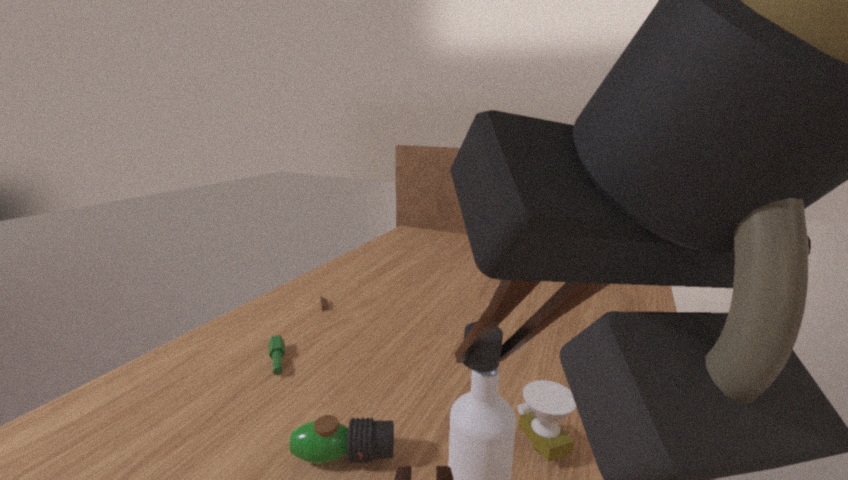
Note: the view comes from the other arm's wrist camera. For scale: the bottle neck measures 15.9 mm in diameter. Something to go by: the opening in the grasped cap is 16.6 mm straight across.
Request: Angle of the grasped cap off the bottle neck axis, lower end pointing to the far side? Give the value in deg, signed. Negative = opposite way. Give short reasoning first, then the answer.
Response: If it were straight, the grasped cap would be seen about 57° from end-on
It's seen about 57° from end-on
Its tail end leans 57 - 57 = 0°
Final answer: 0
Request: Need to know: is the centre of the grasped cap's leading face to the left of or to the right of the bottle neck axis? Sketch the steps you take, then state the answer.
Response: Lower end at [480, 361], bottle neck at [485, 368]
Gap along the axis ≈ 8.0 mm
Pushed straight on, it lands at [479, 373]
Its miss has a component of 5.8 px left
Scale that way ≈ 1.74 px/mm
Offset = 5.8 / 1.74 = 3.3 mm
Final answer: Left
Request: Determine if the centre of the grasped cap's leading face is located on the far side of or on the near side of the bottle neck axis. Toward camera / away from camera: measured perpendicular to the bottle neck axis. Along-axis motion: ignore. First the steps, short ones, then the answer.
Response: Lower end at [480, 361], bottle neck at [485, 368]
Gap along the axis ≈ 8.0 mm
Pushed straight on, it lands at [479, 373]
Its miss has a component of 4.8 px to the near side
Scale that way ≈ 1.01 px/mm
Offset = 4.8 / 1.01 = 4.8 mm
Final answer: Near side
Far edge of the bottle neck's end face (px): [486, 361]
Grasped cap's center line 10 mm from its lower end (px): [482, 345]
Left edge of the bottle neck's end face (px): [472, 367]
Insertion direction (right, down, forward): [-0.01, 0.95, 0.30]
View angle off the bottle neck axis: 56°
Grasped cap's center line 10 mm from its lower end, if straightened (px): [481, 345]
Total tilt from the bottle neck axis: 3°
